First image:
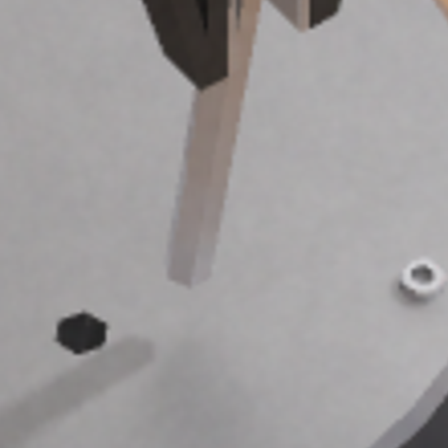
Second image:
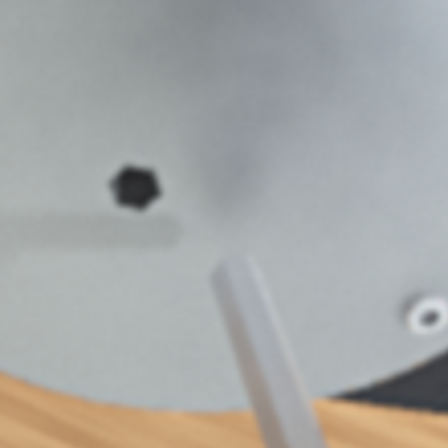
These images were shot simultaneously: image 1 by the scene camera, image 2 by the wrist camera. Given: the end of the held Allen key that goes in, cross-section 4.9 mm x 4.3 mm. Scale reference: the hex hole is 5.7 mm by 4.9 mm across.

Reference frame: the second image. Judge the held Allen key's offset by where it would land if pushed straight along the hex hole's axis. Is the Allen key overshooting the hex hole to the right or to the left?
right

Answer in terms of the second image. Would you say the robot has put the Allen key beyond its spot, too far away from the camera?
Yes

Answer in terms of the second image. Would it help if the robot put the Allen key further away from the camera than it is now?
No

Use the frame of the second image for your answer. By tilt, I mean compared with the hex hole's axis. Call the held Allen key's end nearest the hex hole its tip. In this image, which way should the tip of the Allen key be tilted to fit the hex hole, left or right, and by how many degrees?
Right, 9 degrees

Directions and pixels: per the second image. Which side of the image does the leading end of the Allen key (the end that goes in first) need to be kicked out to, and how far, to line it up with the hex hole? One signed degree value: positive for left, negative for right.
-9°

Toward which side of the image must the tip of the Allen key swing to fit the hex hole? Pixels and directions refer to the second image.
Right

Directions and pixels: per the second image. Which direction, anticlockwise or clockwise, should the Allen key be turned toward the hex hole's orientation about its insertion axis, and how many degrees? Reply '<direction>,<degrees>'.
clockwise,14

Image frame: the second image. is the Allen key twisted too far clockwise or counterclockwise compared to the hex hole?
counterclockwise

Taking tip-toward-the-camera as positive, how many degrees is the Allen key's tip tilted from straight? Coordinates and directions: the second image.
3 degrees

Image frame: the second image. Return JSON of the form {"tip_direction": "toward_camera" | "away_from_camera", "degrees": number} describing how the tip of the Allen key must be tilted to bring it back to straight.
{"tip_direction": "away_from_camera", "degrees": 3}

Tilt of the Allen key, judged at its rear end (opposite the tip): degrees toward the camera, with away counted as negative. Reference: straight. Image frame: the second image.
-3°
